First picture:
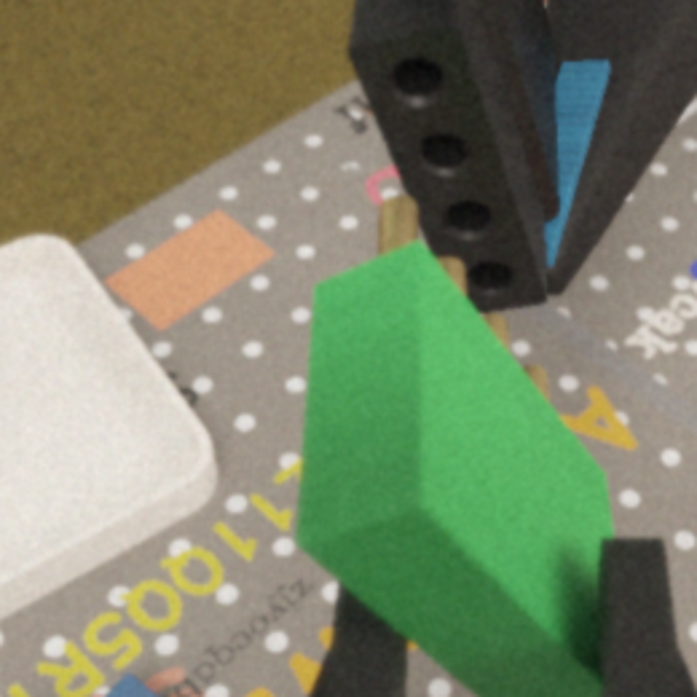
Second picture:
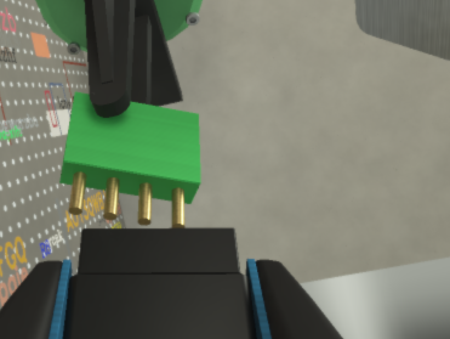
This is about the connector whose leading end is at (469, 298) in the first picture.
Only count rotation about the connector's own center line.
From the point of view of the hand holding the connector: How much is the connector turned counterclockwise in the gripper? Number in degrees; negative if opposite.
28
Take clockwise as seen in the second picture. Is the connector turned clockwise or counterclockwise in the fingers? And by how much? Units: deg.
clockwise, 28°
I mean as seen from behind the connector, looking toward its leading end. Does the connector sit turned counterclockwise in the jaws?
yes
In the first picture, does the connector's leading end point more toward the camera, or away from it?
away
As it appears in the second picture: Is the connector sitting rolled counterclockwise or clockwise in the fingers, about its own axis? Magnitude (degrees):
clockwise, 28°
